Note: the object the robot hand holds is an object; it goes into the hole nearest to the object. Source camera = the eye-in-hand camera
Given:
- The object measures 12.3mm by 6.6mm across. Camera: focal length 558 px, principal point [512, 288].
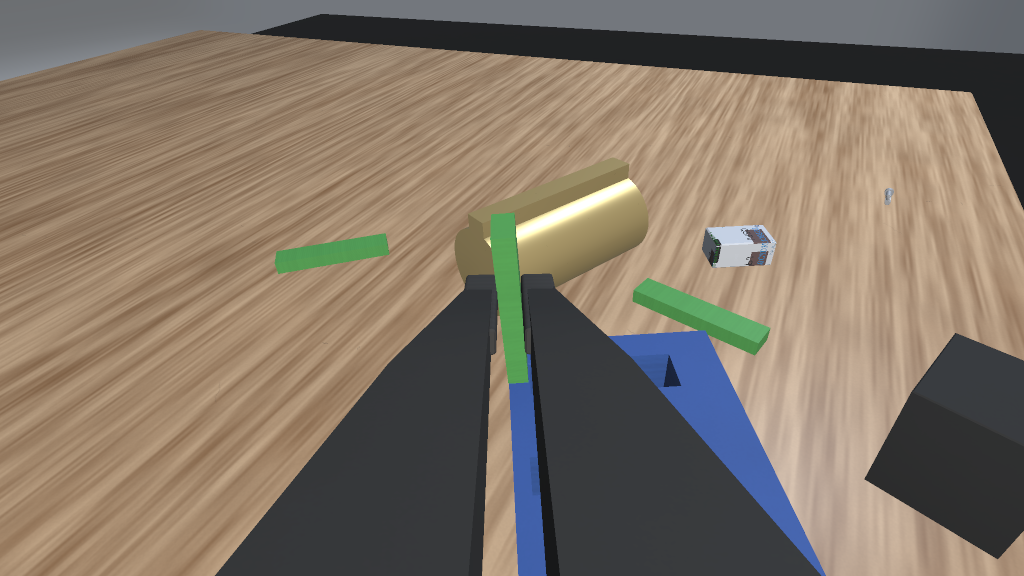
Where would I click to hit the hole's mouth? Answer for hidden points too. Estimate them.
[542, 377]
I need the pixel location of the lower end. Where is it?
[518, 369]
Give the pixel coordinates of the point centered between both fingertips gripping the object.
[509, 284]
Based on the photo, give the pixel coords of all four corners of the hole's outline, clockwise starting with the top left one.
[528, 364], [552, 362], [556, 391], [531, 393]
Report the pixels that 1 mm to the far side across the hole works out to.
2.1
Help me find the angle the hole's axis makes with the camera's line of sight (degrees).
45°
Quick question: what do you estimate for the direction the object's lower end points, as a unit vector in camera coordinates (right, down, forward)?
[0.08, 0.77, 0.64]
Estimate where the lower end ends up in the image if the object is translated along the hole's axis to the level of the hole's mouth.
[518, 380]
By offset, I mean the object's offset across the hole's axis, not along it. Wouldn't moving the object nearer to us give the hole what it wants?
No
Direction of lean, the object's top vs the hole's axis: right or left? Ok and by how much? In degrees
Left, 2°
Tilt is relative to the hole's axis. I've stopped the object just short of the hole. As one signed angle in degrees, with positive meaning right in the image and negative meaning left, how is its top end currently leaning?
-2°
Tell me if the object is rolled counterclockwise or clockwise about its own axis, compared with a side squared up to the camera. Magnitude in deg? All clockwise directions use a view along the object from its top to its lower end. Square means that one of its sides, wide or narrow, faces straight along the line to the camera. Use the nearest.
Clockwise, 3°
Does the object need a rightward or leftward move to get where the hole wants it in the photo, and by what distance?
Rightward, 8 mm
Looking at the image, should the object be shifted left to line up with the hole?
No
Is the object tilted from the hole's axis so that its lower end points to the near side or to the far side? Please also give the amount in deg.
Far side, 4°
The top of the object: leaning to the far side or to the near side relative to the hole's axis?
Near side
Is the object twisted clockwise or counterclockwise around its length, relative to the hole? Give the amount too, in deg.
Clockwise, 2°
